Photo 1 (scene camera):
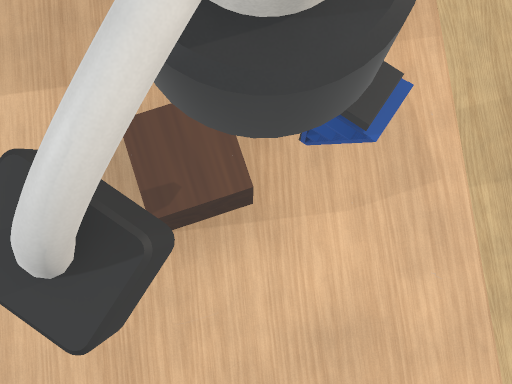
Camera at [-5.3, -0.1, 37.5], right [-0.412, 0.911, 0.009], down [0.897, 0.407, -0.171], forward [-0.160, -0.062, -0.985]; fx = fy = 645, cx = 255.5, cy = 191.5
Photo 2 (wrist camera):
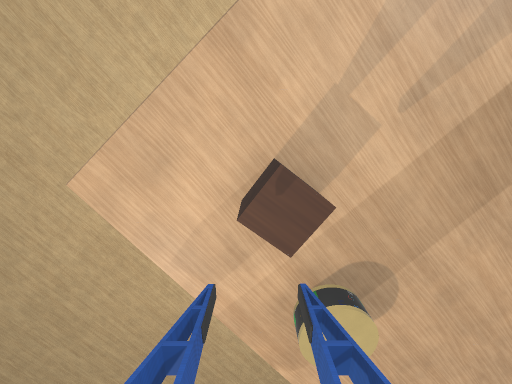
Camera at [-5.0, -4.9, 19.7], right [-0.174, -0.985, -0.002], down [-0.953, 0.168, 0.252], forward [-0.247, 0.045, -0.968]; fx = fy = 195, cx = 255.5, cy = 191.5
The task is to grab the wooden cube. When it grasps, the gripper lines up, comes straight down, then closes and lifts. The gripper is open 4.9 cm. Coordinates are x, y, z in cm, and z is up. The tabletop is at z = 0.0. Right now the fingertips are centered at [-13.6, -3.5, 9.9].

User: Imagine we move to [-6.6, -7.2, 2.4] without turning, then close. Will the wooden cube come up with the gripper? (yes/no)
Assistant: no

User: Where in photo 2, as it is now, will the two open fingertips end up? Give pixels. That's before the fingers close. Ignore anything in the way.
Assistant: [257, 154] and [313, 154]

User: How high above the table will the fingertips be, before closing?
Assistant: 2.4 cm
